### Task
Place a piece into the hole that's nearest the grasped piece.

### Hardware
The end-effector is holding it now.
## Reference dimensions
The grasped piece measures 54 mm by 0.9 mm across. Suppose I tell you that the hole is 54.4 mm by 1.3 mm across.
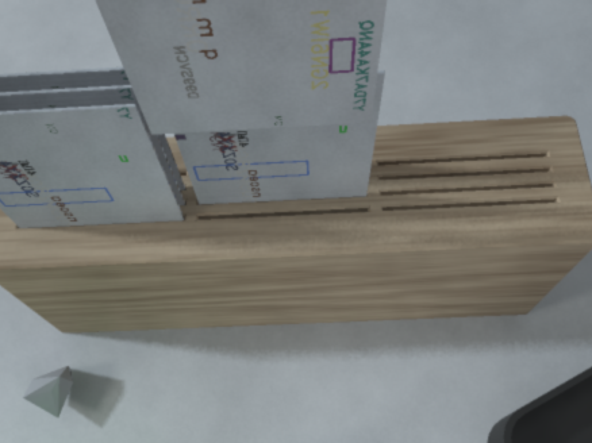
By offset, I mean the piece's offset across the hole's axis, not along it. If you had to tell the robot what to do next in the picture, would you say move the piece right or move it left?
I'd say move it right.
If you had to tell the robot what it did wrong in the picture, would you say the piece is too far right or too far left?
I'd say it's too far left.
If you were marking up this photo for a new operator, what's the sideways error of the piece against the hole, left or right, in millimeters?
Left, 3.2 mm
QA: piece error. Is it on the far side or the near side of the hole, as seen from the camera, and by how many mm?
Near side, 1.2 mm
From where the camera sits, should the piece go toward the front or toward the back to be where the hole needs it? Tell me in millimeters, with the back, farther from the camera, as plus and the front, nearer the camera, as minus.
+1.2 mm
